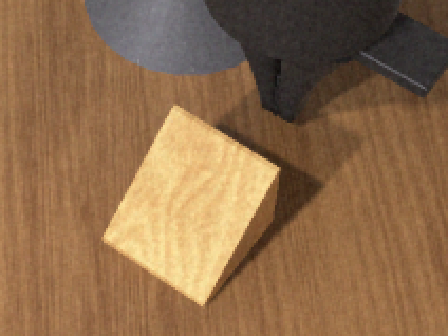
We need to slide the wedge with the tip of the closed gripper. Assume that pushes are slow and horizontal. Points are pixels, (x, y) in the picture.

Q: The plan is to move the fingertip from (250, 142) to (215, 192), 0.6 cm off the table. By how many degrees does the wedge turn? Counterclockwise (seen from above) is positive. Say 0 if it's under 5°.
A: 0
